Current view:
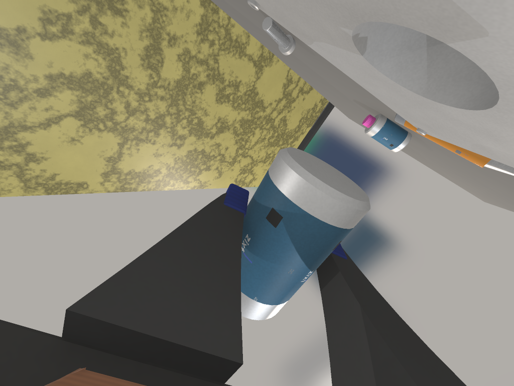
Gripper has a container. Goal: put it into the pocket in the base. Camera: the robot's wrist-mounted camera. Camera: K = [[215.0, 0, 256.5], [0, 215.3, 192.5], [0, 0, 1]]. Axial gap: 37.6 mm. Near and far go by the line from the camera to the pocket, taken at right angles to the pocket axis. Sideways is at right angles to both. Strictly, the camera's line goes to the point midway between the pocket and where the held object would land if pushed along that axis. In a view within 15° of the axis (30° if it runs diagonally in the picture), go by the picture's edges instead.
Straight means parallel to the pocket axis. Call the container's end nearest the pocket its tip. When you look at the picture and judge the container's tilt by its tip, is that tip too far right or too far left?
The tip is too far left.

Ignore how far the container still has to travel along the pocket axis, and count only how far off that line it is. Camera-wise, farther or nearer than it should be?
Nearer

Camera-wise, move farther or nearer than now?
Farther

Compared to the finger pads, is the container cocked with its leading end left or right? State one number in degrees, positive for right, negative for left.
0
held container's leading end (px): (327, 171)
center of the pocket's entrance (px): (414, 70)
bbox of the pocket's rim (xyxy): [352, 22, 498, 110]
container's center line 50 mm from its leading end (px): (261, 263)
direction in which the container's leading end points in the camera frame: [0.46, -0.79, -0.42]
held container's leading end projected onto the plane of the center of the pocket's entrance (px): (411, 65)
